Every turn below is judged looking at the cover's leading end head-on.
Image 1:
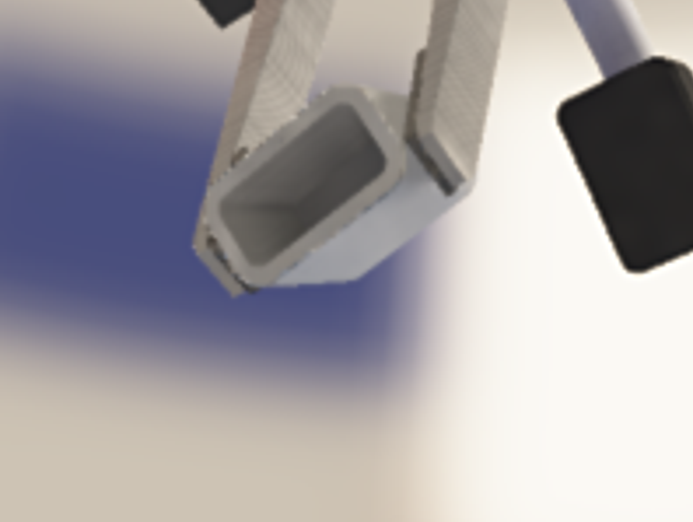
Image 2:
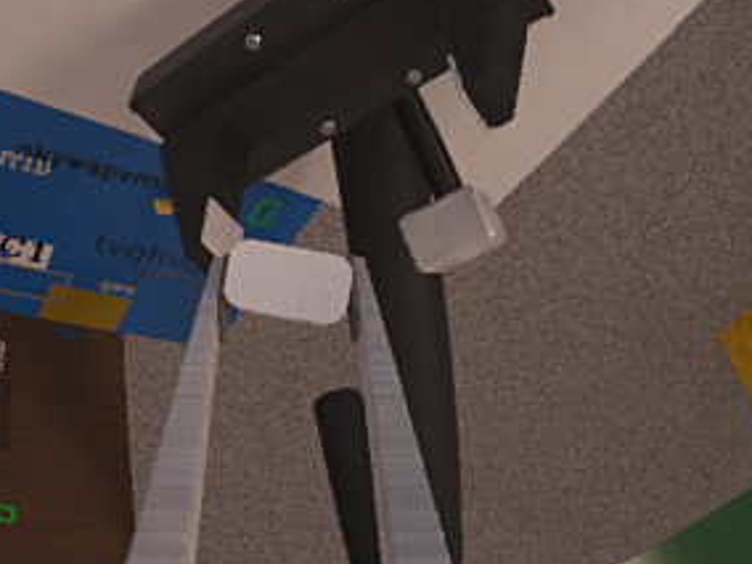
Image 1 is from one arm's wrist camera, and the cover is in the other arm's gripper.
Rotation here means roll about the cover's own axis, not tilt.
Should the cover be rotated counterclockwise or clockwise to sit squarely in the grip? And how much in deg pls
10° clockwise
